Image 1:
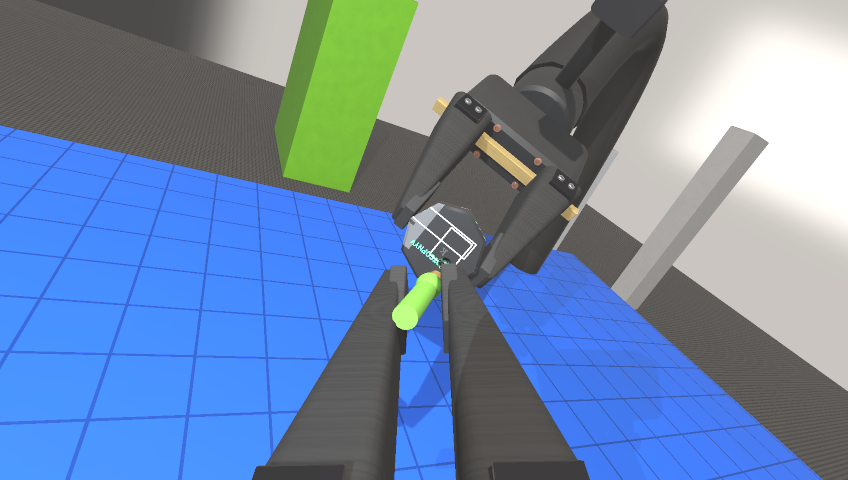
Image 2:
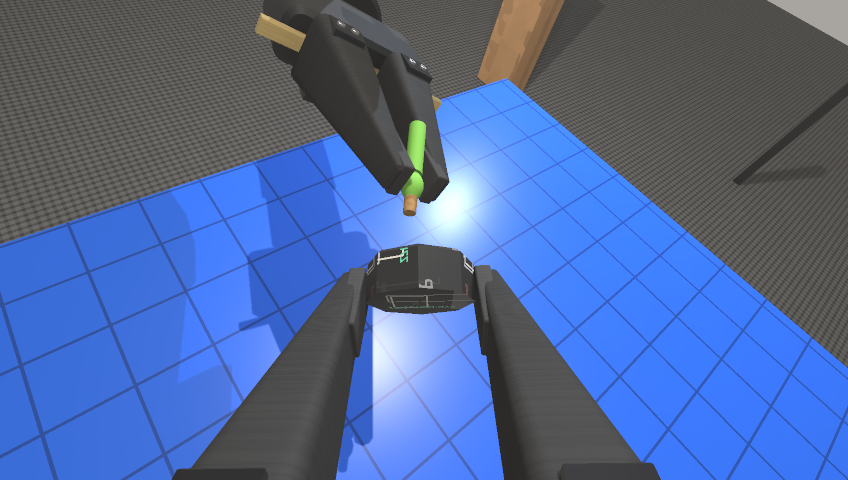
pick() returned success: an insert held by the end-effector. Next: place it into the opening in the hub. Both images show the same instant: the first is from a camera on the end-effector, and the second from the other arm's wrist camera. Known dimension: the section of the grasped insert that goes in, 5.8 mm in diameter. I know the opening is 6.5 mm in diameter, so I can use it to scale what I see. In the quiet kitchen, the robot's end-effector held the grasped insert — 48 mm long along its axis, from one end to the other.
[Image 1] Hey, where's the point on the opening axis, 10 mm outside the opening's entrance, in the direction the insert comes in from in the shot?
(443, 269)

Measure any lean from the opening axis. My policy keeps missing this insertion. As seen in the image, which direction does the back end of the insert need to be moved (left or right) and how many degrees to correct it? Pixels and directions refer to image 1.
Right, 6 degrees

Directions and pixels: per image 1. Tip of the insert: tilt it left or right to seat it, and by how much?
Left by 6°

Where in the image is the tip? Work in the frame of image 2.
(409, 213)

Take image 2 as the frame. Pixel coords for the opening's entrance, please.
(405, 267)

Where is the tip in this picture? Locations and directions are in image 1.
(435, 277)

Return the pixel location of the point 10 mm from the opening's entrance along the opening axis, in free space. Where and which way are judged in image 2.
(405, 244)

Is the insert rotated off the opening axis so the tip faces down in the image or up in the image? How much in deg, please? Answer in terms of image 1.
0°

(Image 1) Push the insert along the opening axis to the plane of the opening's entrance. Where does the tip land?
(440, 264)

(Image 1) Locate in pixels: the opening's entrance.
(444, 264)

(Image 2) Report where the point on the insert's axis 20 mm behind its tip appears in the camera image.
(413, 174)

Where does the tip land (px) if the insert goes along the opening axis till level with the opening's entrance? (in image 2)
(409, 268)

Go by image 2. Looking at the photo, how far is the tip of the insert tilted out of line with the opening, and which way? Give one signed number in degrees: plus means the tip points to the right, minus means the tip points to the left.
-5°

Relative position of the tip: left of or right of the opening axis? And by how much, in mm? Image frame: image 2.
1.7 mm right

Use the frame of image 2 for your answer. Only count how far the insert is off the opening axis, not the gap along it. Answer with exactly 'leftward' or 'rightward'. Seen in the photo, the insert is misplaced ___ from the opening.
rightward
